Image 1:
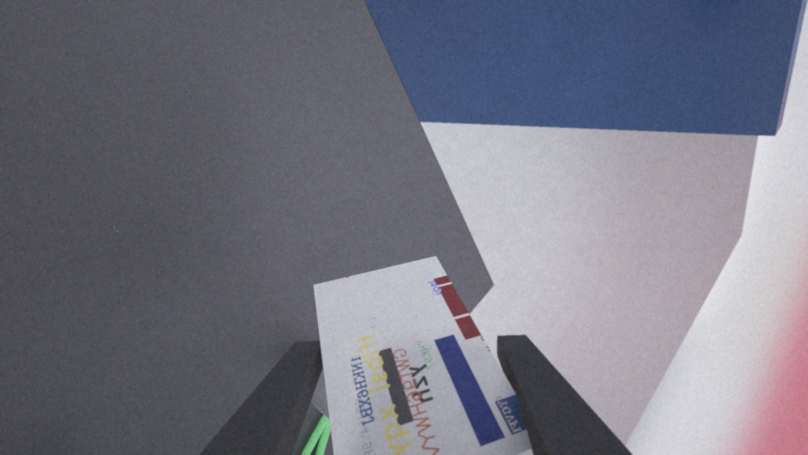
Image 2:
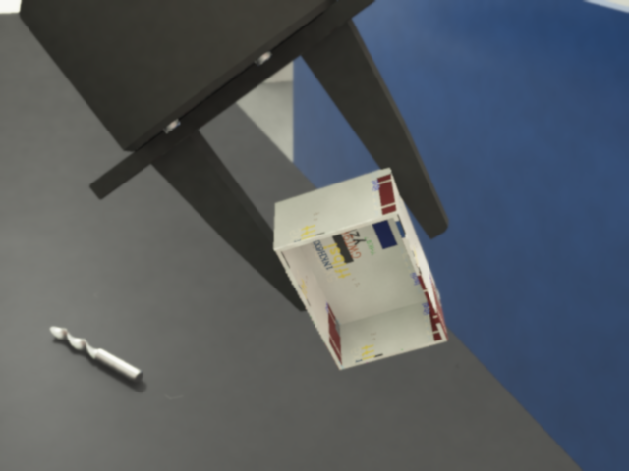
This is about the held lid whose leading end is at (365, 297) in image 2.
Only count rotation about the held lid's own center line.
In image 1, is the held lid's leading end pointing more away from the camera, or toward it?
Away
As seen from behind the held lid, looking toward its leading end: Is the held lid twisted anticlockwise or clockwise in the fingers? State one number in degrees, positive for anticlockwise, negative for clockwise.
17
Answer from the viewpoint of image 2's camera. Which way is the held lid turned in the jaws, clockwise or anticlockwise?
Clockwise
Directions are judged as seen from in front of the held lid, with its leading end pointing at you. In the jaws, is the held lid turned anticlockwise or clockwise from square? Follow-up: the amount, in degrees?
Clockwise, 17°
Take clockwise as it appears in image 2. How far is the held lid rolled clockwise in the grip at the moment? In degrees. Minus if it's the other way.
17
